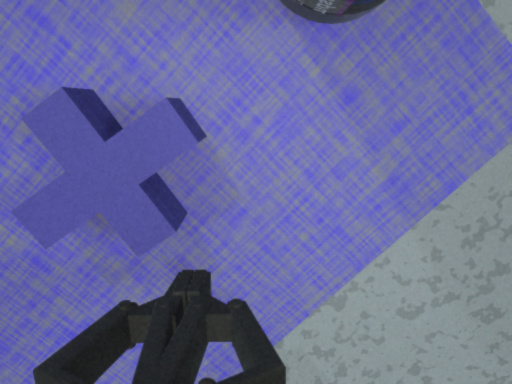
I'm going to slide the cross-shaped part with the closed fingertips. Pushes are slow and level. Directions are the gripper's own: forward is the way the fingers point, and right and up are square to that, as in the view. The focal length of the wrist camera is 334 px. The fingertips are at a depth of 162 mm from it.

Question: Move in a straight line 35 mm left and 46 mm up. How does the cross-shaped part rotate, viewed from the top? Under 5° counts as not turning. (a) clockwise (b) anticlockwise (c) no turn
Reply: a
